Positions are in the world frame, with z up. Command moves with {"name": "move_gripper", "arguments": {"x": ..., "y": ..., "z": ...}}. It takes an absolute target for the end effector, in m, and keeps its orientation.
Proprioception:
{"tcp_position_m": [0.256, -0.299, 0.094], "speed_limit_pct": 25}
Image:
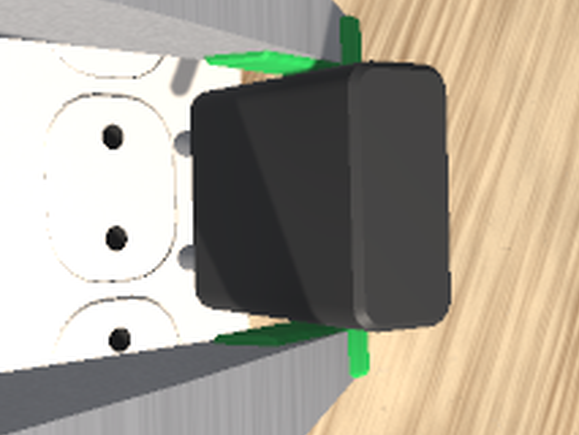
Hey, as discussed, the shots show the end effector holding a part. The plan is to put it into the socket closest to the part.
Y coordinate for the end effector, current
-0.299
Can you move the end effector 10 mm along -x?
{"name": "move_gripper", "arguments": {"x": 0.246, "y": -0.299, "z": 0.094}}
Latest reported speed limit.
25%
